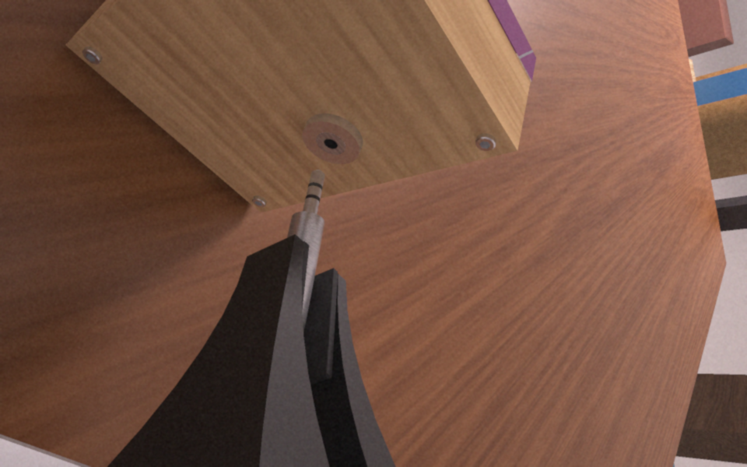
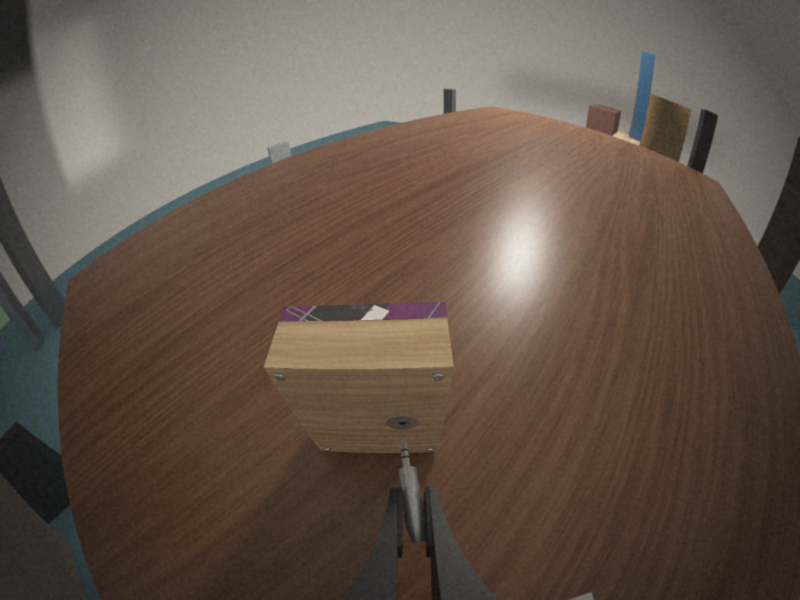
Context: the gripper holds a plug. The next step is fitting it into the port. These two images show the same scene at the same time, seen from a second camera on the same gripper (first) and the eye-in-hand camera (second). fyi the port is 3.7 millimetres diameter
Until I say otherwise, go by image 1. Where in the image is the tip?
(318, 172)

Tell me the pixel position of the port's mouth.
(330, 143)

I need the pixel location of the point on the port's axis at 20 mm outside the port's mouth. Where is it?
(304, 204)

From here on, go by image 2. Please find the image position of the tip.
(402, 442)

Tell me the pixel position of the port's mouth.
(402, 423)

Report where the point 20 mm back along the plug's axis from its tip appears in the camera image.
(409, 482)

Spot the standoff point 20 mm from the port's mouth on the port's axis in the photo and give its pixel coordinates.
(402, 463)

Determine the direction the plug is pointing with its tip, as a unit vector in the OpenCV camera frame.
[-0.12, -0.59, 0.80]

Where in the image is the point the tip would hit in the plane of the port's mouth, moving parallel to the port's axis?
(402, 423)

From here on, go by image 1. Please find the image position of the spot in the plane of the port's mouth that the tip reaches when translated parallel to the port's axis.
(330, 144)

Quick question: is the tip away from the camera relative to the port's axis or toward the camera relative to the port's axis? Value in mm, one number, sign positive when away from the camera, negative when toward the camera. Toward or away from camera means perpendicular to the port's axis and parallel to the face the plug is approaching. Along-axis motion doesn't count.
0
